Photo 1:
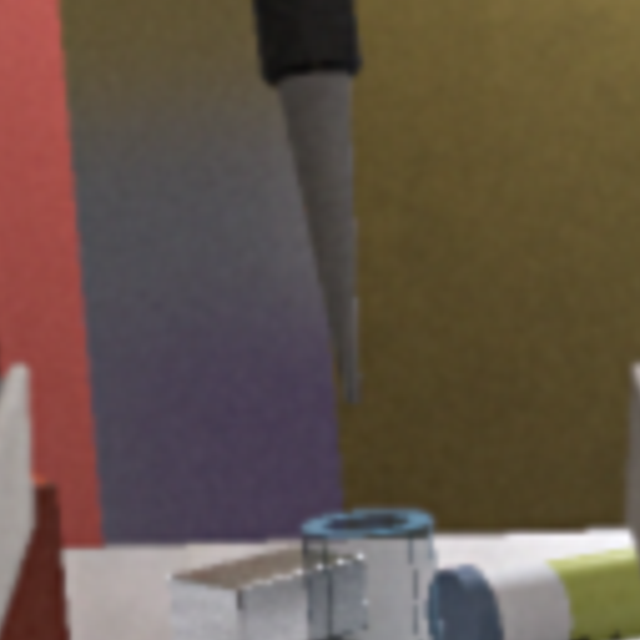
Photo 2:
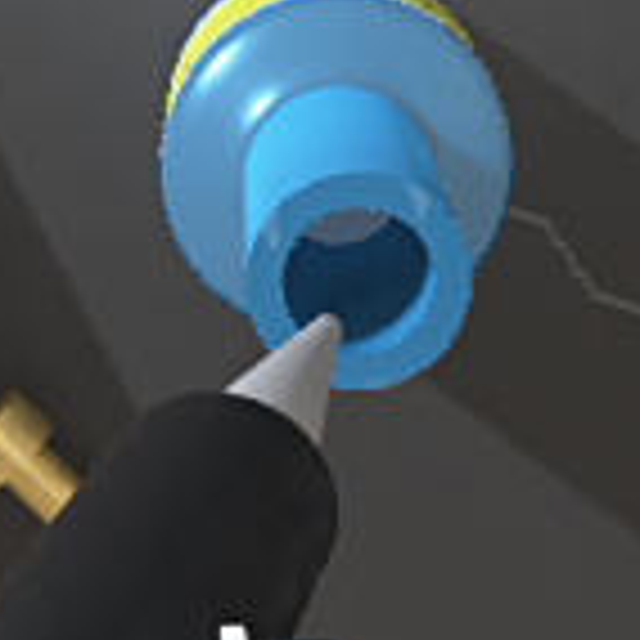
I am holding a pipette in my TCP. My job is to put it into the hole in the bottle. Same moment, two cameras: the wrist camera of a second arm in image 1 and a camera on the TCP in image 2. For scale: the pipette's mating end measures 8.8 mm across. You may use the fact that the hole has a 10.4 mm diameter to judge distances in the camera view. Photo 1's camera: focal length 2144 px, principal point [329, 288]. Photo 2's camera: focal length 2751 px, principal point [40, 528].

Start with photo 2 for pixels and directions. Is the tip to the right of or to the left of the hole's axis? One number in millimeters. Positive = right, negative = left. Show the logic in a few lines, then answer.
Tip at [327, 328], hole at [358, 282]
Gap along the axis ≈ 14.0 mm
Pushed straight in, it lands at [321, 282]
Its miss has a component of 36.5 px left
Scale that way ≈ 14.59 px/mm
Offset = 36.5 / 14.59 = 2.5 mm
Final answer: -2.5
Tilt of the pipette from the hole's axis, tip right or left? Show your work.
Tip at [327, 328]
50 mm back along its center line: [179, 569]
If it were straight, that would be at [360, 570]
The difference has a component of 180.1 px left
At about 21.34 px/mm, that's 180.1 / 21.34 = 8.4 mm
Its back end leans asin(8.4 / 50) = 10° that way, so its tip points right
Final answer: right
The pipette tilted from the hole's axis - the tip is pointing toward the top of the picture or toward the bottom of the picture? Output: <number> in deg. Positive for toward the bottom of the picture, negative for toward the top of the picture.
0
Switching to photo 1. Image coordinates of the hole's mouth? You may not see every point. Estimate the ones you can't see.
[366, 523]
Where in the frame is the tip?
[352, 403]
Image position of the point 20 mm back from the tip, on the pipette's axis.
[332, 237]
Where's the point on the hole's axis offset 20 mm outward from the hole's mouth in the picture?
[354, 354]
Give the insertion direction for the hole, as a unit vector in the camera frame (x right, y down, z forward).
[0.07, 0.99, 0.07]
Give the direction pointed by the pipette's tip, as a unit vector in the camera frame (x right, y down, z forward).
[0.12, 0.99, -0.09]
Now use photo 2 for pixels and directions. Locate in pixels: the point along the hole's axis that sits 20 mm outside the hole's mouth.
[371, 350]
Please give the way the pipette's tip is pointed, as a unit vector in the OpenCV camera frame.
[0.24, -0.30, 0.93]
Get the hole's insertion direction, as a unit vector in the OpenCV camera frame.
[0.07, -0.30, 0.95]
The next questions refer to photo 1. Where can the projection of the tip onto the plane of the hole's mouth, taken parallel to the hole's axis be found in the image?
[361, 519]
